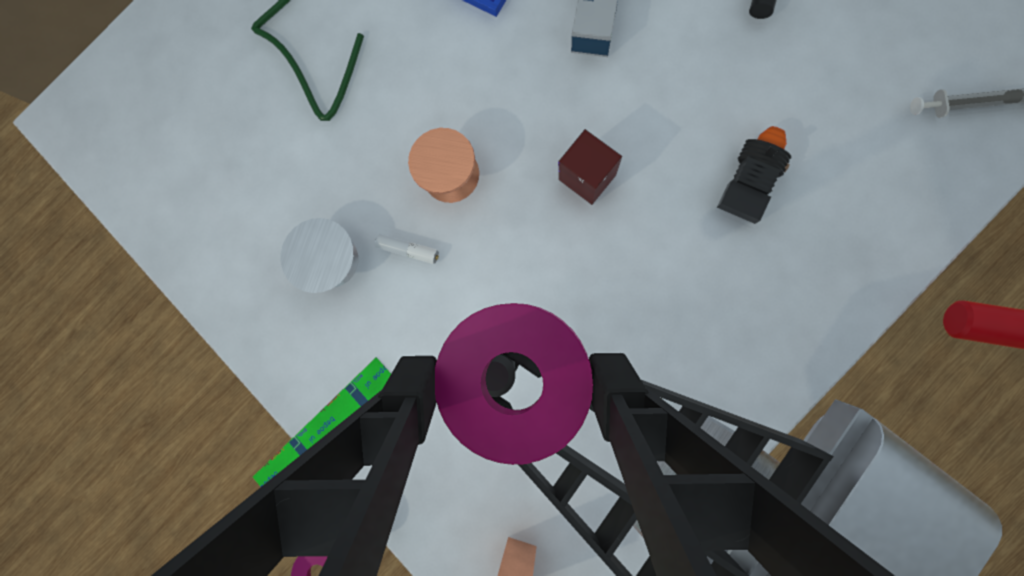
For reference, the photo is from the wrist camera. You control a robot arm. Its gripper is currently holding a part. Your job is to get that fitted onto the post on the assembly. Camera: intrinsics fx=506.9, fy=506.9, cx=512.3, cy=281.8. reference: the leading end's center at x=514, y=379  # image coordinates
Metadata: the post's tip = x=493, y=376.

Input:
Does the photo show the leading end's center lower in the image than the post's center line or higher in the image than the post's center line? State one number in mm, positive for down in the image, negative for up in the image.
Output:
-2.8

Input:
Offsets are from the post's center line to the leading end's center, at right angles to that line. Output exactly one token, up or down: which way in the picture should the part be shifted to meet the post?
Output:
down

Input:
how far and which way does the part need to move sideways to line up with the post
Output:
5.9 mm left

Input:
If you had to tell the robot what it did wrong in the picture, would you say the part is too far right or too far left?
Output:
I'd say it's too far right.

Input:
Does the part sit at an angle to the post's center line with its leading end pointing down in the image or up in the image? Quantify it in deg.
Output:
up, 1 deg

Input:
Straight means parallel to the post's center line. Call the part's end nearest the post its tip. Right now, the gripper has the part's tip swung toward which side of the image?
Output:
Right

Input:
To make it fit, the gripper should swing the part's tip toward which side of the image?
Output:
Left

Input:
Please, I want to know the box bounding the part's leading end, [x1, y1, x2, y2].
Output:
[440, 303, 592, 456]

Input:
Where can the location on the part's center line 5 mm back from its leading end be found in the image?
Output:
x=511, y=383

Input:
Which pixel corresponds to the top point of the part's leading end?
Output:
x=514, y=303

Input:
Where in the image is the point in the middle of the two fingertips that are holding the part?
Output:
x=513, y=376

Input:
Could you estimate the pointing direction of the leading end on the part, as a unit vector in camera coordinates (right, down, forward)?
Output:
[0.14, 0.03, 0.99]

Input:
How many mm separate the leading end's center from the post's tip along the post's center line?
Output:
Can't tell exactly when looking along the axis: about 23 to 39 mm. A look from the side would help.

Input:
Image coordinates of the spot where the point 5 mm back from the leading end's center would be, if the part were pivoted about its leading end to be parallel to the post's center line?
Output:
x=515, y=382

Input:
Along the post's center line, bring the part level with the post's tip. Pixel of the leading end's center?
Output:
x=514, y=366
